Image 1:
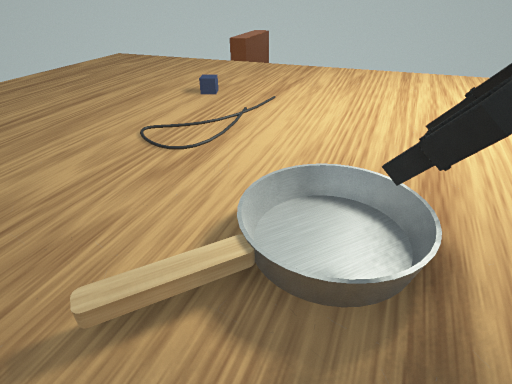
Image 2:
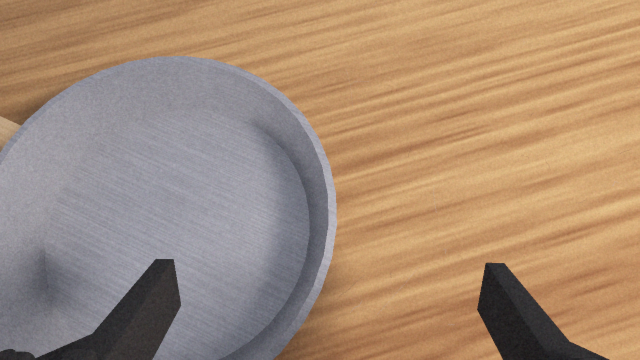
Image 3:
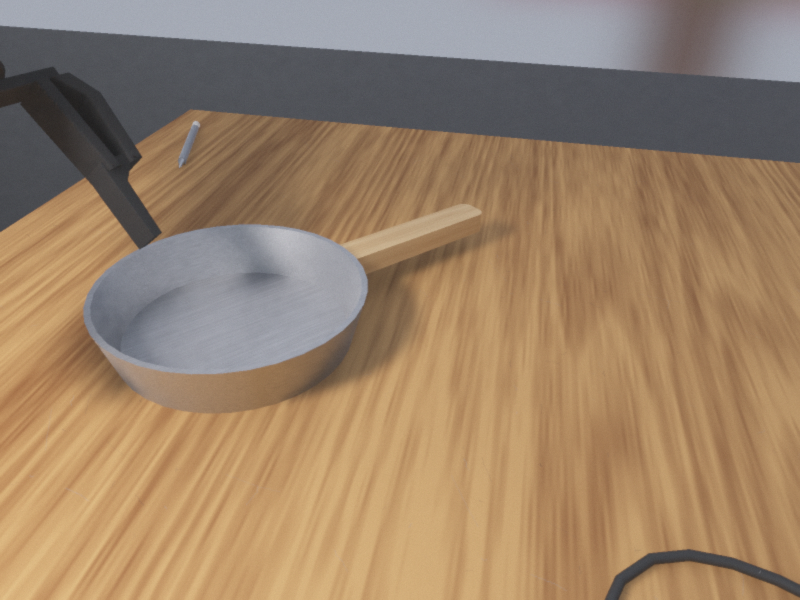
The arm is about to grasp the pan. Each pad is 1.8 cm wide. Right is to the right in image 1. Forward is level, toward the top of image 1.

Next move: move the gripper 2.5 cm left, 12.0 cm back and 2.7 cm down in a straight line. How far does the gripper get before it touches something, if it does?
All the way
